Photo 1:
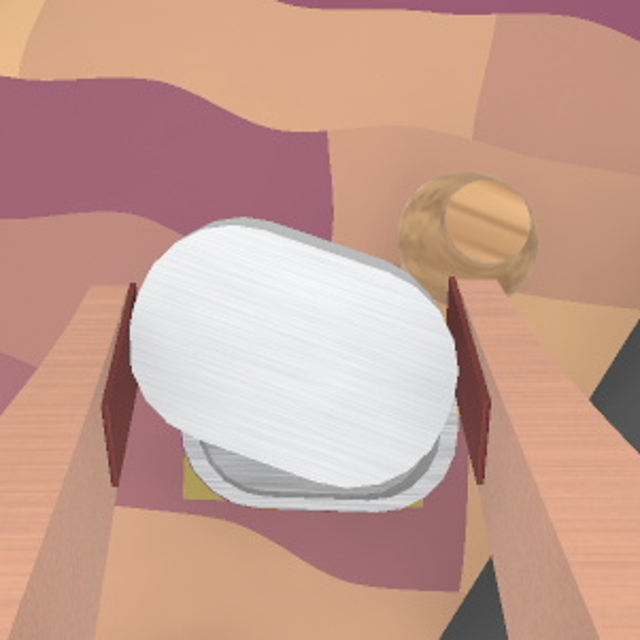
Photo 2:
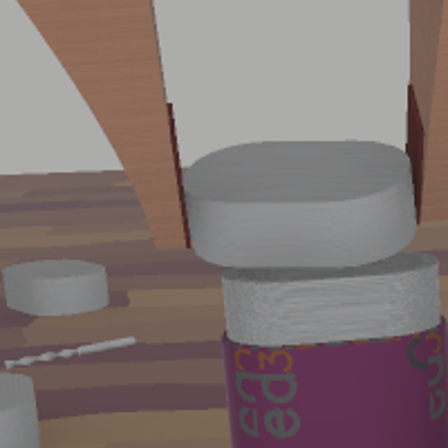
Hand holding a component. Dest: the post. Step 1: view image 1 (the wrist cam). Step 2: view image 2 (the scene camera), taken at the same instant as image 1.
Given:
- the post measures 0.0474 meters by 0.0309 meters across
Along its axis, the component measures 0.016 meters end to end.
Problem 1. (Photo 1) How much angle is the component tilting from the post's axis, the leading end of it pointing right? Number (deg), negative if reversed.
+4.4

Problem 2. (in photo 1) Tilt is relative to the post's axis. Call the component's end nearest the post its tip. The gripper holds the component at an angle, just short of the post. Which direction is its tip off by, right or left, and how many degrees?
Right, 4.4 degrees

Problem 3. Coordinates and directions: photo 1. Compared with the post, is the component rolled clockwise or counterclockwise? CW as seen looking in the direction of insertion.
Clockwise

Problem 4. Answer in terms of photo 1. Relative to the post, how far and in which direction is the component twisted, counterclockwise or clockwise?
It's twisted 17.6° clockwise.

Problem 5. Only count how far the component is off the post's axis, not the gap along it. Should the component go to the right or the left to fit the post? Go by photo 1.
It should go to the right.

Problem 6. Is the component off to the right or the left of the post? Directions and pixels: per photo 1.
It's off to the left.

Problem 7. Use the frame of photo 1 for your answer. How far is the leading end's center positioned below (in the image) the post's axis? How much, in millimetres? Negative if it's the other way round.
-13

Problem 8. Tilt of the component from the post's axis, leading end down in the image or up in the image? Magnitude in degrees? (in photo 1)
Up, 15.7°

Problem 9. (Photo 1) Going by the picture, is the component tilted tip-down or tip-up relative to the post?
tip-up

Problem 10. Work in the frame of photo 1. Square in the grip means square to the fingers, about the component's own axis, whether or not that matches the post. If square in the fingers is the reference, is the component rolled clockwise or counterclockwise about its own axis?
Clockwise
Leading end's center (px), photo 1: (295, 335)
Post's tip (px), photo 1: (318, 415)
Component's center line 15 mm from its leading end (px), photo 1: (290, 354)
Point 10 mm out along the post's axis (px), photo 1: (321, 415)
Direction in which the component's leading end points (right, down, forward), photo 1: [0.10, -0.04, 0.99]
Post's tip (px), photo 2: (330, 265)
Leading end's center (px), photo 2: (306, 234)
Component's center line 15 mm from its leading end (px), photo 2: (297, 174)
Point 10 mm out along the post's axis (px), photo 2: (327, 221)
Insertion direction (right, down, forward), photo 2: [0.03, 0.97, 0.25]
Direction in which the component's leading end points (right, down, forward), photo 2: [0.03, 0.86, 0.51]
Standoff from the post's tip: 5 mm
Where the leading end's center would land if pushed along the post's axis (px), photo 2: (308, 257)
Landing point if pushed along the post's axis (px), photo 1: (294, 338)

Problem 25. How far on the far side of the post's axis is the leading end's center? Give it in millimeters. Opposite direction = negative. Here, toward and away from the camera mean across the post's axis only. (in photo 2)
+13
